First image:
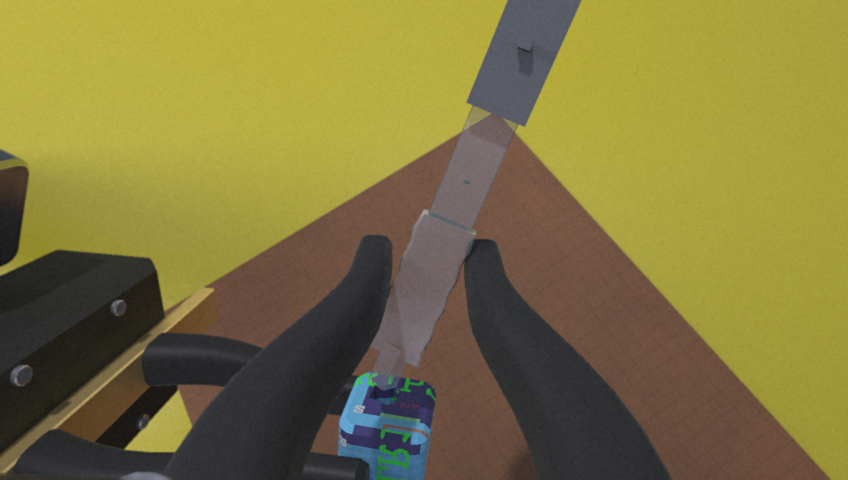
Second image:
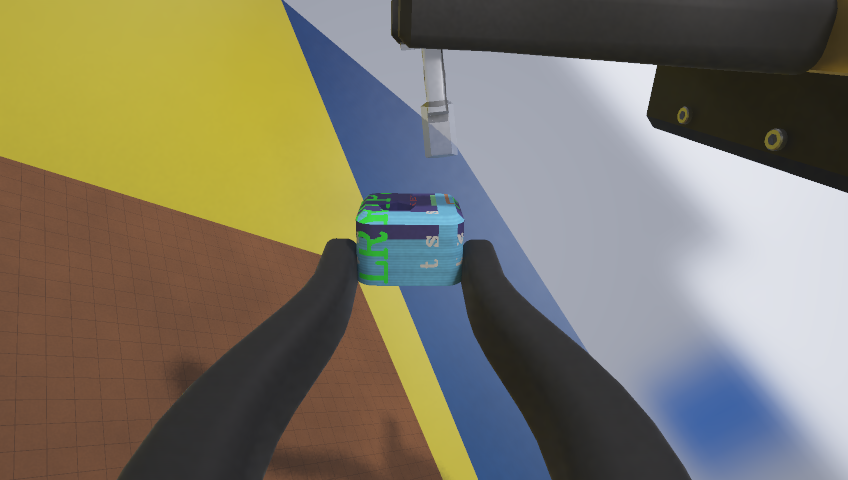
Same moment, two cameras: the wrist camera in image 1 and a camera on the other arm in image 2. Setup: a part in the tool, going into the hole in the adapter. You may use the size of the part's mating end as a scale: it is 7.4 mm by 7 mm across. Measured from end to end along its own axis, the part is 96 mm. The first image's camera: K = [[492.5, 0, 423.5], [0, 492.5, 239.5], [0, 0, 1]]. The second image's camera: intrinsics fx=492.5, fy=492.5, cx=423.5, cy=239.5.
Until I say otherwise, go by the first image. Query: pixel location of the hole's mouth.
(385, 392)
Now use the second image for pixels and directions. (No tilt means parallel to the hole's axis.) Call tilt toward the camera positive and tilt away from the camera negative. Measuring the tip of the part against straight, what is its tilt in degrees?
+15°
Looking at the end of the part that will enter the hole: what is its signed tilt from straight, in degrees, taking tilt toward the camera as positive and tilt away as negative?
15°
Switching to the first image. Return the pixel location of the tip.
(381, 380)
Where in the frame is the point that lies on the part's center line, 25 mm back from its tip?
(419, 293)
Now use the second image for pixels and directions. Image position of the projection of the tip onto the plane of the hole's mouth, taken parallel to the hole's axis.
(440, 205)
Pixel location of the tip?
(441, 156)
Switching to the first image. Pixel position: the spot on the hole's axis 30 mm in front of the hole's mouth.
(394, 295)
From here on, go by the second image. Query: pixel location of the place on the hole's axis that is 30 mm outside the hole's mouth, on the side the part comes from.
(396, 68)
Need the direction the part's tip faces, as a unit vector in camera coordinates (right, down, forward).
[0.10, 0.99, 0.07]
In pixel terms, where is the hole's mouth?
(397, 205)
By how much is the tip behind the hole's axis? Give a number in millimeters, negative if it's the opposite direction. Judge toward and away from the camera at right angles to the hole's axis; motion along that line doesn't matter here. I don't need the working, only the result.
0.4
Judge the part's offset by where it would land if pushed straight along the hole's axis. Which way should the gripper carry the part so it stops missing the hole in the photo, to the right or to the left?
It should carry it to the left.
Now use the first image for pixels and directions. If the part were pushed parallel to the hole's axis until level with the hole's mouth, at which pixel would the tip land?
(378, 418)
